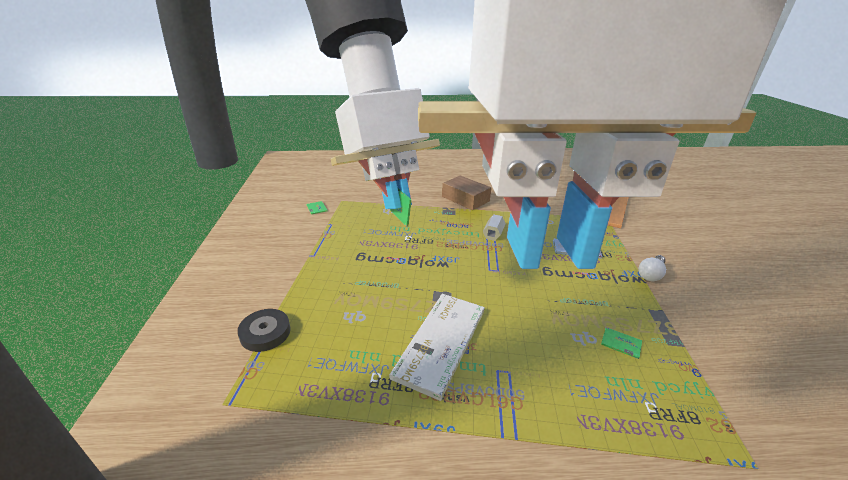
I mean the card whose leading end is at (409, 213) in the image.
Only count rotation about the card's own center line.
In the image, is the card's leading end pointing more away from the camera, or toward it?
Toward
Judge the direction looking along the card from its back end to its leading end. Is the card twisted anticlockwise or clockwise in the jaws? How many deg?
6° anticlockwise
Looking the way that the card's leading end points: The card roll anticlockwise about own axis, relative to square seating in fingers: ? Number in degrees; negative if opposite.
6
